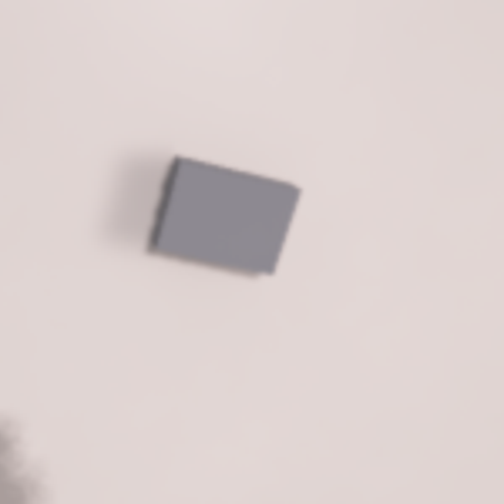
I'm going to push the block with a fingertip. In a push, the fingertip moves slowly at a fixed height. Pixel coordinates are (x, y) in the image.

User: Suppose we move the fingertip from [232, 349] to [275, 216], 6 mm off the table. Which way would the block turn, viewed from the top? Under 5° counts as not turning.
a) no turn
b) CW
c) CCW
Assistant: c
